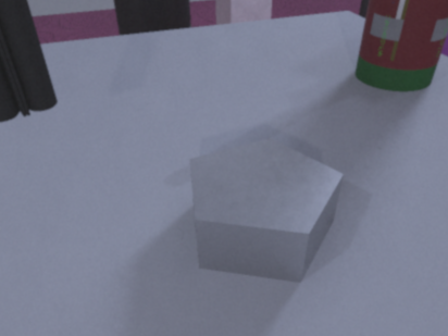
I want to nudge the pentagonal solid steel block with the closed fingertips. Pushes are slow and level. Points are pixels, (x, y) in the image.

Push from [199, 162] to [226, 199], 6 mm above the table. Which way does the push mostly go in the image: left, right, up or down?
down

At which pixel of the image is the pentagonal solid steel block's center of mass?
[259, 205]

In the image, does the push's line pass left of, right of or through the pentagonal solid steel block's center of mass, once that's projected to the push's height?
Left of it

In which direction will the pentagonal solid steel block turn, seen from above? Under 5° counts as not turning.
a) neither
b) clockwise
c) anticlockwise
c
